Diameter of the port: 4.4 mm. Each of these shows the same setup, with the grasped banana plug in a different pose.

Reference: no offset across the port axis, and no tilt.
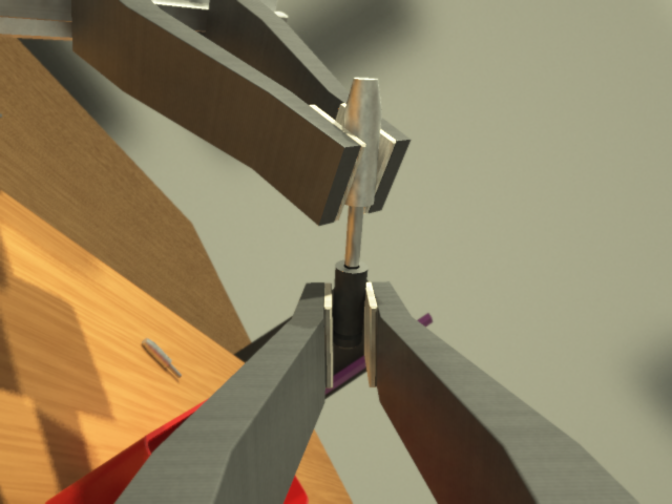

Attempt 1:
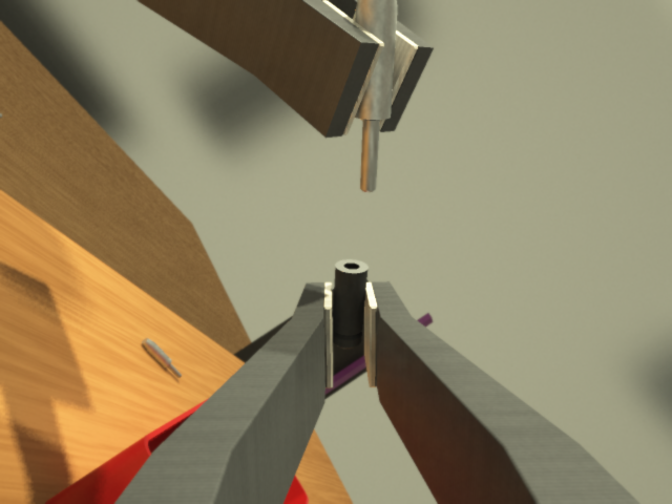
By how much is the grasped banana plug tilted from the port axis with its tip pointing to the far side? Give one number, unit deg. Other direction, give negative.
2.1

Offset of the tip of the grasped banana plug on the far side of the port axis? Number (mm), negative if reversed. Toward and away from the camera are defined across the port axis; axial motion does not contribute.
-2.5

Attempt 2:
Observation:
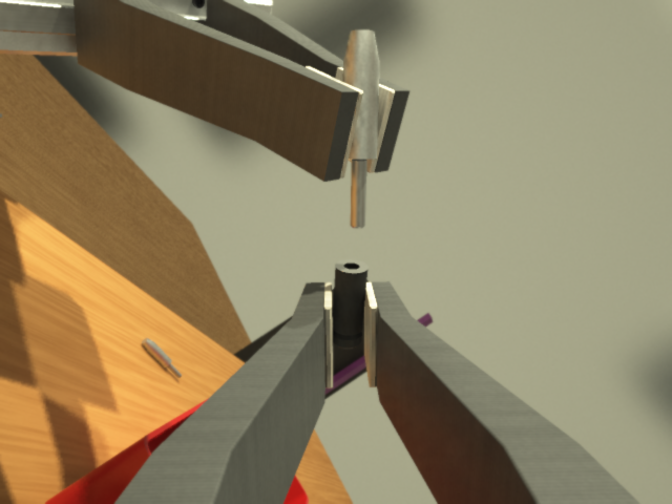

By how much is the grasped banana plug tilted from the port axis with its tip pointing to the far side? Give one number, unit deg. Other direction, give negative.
-8.2

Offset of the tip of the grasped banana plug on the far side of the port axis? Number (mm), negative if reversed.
0.9

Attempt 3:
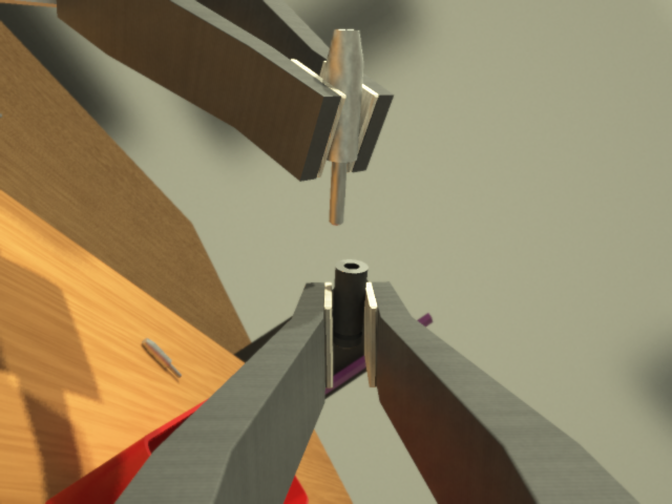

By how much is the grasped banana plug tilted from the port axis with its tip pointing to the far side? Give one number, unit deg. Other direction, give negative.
2.8

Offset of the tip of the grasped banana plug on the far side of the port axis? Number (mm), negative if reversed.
4.2

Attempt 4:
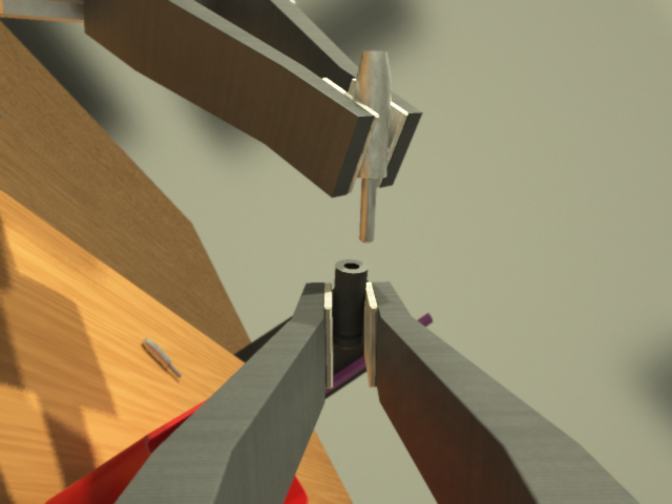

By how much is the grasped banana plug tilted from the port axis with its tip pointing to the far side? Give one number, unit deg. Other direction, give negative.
-2.3

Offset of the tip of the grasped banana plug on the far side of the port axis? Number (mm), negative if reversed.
3.3
